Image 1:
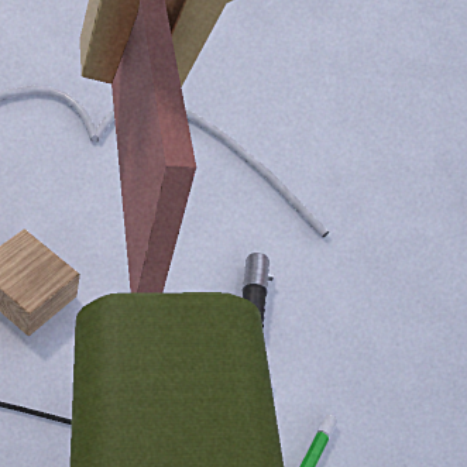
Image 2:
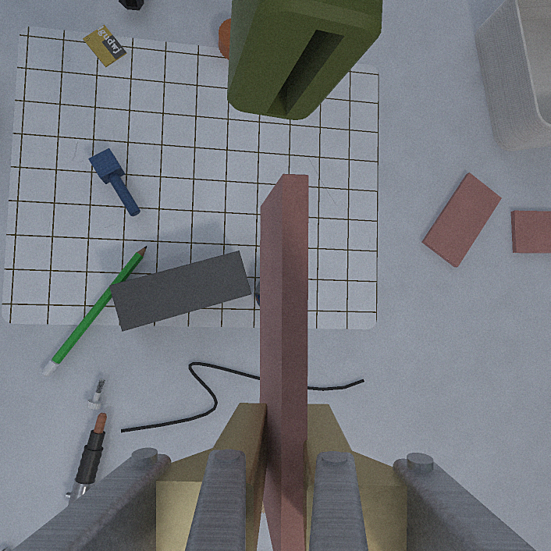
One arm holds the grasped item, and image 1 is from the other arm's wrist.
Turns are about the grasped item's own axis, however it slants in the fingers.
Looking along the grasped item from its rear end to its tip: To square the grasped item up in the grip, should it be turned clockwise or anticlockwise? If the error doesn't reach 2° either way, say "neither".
anticlockwise

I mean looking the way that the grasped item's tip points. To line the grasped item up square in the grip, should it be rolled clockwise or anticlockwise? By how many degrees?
anticlockwise, 10°

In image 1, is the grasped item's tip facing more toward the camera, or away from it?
toward
